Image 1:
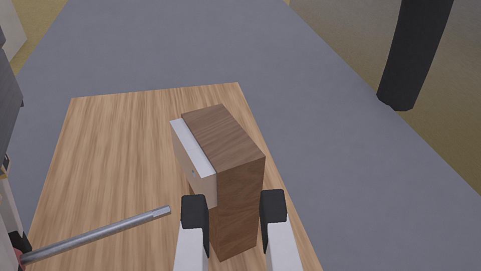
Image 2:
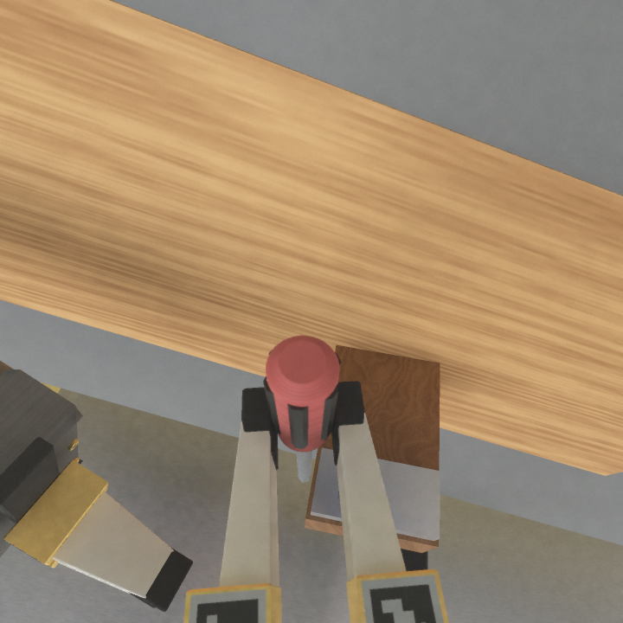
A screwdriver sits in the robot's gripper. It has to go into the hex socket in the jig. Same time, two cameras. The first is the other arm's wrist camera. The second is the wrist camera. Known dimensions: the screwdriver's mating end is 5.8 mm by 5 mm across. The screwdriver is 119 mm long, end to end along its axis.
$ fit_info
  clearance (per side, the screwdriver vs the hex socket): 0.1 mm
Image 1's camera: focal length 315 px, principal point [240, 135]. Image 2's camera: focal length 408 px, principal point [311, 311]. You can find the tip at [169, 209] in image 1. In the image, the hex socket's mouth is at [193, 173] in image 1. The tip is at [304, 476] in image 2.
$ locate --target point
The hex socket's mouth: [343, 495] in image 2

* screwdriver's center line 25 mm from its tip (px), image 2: [304, 463]
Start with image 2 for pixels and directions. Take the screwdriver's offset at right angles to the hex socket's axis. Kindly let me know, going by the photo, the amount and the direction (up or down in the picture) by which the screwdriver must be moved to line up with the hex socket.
Down, 4.0 mm
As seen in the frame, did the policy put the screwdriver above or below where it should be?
Above
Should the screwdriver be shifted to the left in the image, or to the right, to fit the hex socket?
It should be shifted to the right.
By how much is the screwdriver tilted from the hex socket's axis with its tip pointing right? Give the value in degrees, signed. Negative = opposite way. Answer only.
+0.7
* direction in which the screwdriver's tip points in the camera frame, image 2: [-0.01, 0.54, 0.84]
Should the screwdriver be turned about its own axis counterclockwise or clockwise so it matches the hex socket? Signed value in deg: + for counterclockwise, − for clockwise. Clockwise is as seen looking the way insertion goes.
+3.8
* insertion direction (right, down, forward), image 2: [-0.02, 0.57, 0.82]
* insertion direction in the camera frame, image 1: [0.89, -0.27, 0.37]
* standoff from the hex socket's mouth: 21.9 mm
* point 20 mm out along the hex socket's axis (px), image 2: [347, 487]
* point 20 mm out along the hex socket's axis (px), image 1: [163, 184]
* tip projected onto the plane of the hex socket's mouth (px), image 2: [304, 487]
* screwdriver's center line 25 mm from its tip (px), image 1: [125, 224]
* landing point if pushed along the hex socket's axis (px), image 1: [205, 195]
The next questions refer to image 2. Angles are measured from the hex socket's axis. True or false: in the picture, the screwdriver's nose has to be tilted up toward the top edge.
False
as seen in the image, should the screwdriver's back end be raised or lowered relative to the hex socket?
it should be raised.
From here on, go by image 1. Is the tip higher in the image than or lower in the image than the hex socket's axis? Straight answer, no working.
lower
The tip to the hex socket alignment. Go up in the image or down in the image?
up
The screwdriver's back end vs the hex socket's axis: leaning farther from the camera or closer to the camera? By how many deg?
1.8° closer
